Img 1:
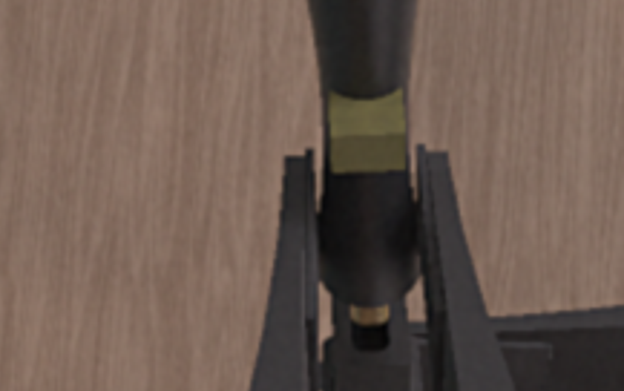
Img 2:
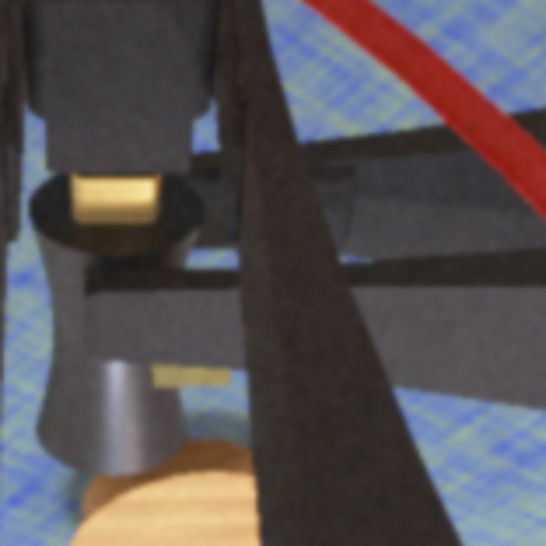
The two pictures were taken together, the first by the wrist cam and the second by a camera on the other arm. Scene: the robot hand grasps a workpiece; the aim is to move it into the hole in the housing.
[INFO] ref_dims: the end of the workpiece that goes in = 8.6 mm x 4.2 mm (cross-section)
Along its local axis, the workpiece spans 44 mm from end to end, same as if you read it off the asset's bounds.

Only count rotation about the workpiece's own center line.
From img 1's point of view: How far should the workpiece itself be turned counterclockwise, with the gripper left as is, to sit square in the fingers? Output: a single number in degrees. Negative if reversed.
0
